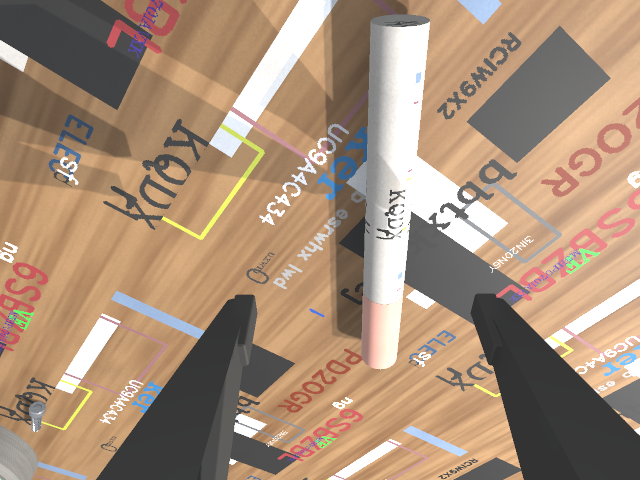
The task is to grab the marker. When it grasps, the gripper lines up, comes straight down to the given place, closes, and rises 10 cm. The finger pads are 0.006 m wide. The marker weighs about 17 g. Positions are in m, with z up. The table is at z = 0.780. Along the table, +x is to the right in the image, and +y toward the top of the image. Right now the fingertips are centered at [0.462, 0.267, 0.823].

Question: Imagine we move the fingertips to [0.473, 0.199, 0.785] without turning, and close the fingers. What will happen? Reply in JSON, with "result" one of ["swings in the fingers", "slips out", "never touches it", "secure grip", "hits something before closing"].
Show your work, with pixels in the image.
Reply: Open fingertips: [302, 350] and [445, 350]
Their height above the table: 0.005 m
Way in: clear.
The fingers overlap it by 0.011 m from their tips.
Width at the pads: 0.015 m
Once gripped, the pads press on it head-on.
Weight: about 17 g
Center of mass: [386, 230], 0.069 m horizontally from the middle of where it's gripped
The pads can hold that.
Answer: {"result": "secure grip"}

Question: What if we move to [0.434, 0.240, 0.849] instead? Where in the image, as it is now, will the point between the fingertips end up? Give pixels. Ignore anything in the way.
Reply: [270, 430]

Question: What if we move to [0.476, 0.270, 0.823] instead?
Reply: [409, 297]
